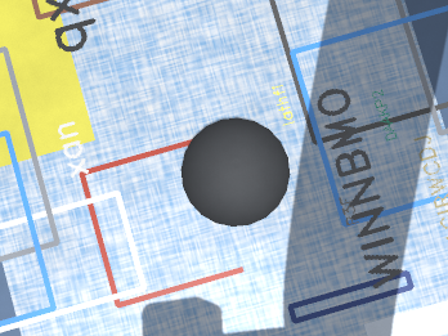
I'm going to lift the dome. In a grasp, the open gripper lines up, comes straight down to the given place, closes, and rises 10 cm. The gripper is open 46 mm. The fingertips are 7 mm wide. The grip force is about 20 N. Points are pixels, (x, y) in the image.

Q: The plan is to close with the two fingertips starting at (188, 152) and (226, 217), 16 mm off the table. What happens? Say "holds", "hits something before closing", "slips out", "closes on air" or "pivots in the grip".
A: hits something before closing
